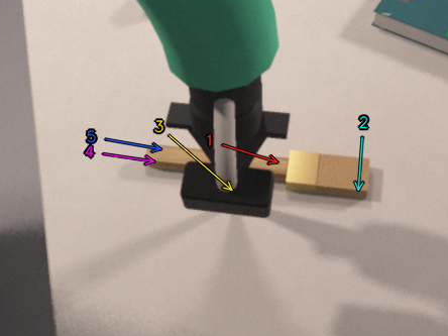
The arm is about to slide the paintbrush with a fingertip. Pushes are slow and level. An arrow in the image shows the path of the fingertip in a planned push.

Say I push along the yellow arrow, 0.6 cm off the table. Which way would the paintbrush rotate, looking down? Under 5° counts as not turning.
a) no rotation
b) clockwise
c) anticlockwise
c
